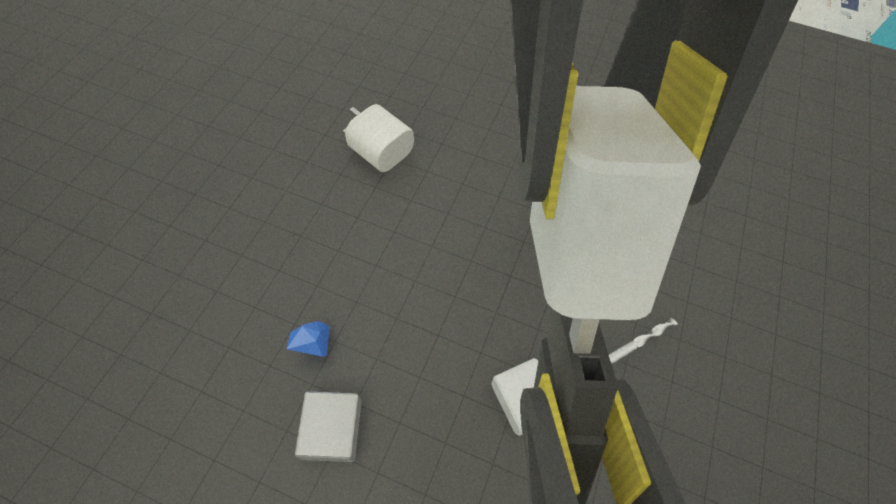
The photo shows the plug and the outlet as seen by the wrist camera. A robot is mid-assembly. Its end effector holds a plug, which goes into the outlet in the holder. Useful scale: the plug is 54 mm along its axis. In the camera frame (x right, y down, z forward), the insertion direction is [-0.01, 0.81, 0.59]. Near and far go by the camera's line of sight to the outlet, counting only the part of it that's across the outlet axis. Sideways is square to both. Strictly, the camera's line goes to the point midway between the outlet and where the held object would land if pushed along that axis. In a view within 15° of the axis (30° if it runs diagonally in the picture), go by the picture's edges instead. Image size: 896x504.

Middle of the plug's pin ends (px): (571, 314)
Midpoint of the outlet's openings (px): (583, 334)
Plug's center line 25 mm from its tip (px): (588, 236)
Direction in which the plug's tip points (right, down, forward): [-0.02, 0.81, 0.59]
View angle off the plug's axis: 49 deg
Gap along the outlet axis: 2 mm
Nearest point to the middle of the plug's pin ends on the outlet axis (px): (585, 329)
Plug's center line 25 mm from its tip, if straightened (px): (588, 236)
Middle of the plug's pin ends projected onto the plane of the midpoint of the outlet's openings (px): (570, 320)
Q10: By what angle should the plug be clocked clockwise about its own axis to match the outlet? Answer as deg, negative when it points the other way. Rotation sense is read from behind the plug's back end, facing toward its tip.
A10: 0
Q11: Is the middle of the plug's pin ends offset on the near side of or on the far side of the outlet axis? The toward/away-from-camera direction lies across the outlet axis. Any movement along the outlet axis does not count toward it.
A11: Far side
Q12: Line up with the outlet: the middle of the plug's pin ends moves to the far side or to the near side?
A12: Near side
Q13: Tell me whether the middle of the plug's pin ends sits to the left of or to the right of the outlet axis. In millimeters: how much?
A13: Left, 4 mm
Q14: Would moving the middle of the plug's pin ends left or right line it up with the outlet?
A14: Right
